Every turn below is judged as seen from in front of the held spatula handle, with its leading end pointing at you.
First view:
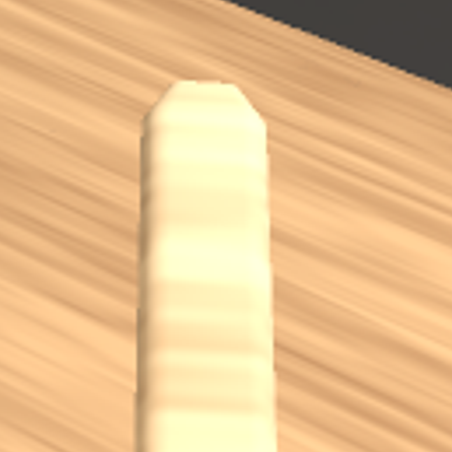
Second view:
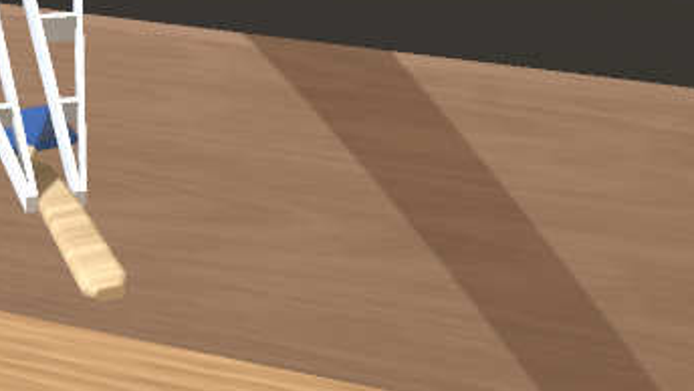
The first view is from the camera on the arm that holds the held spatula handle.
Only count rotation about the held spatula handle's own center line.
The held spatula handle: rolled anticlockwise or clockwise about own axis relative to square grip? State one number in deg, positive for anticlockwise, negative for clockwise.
5

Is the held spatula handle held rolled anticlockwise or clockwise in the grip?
anticlockwise

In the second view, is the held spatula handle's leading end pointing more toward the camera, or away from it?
toward
